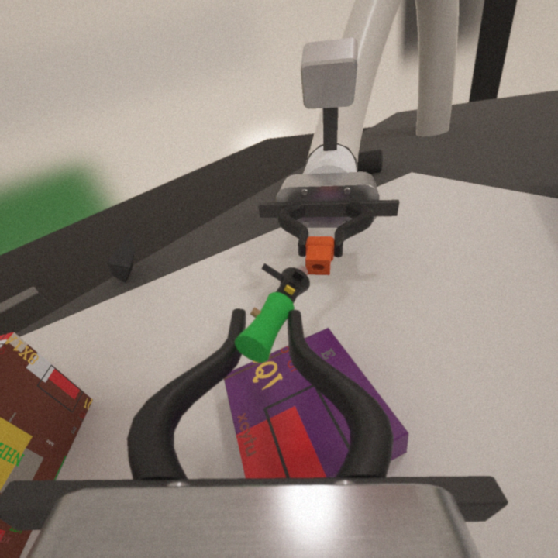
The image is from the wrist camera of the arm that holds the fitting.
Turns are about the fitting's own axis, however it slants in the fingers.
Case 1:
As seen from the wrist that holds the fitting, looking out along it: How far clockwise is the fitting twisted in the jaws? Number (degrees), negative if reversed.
25
